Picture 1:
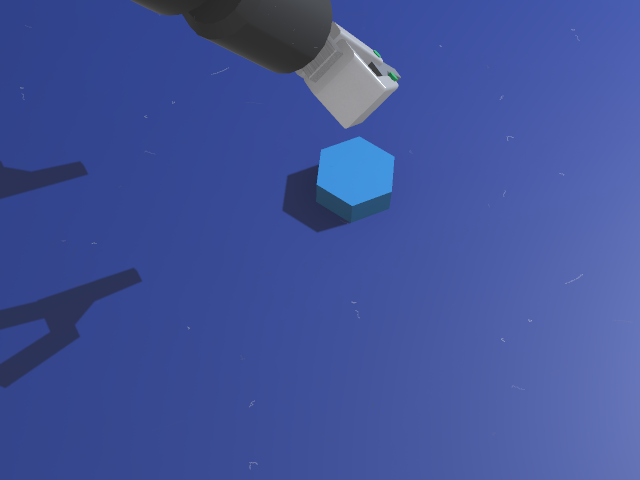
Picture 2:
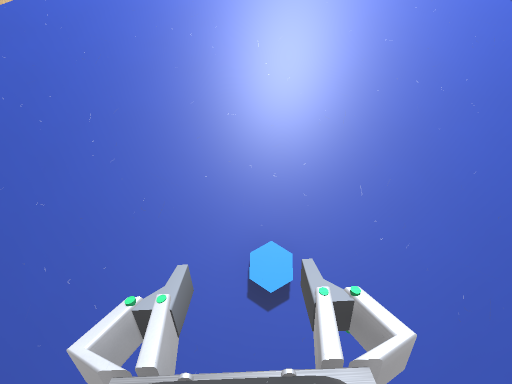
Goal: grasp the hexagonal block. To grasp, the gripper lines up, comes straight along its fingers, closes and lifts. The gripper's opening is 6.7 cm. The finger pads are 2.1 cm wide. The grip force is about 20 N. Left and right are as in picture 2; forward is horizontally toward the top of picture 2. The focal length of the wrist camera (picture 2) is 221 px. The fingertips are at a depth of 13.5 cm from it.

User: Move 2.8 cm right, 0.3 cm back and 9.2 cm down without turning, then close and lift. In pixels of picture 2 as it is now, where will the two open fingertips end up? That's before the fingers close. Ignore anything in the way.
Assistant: (246, 272) and (312, 269)

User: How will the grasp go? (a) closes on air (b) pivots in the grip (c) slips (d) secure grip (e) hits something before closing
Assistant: d

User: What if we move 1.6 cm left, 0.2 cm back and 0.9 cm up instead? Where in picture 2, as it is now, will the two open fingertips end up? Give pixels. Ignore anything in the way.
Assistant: (158, 283) and (275, 277)

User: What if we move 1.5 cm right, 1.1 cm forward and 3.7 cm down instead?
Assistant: (225, 259) and (311, 254)

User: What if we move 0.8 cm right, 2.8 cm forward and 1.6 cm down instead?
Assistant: (212, 233) and (306, 229)

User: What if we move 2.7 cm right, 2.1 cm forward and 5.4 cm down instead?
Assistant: (242, 246) and (320, 242)

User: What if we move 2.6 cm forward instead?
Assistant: (194, 234) and (298, 229)

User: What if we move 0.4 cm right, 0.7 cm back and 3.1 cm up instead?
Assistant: (178, 301) and (322, 294)

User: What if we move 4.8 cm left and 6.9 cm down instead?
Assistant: (161, 270) and (234, 267)
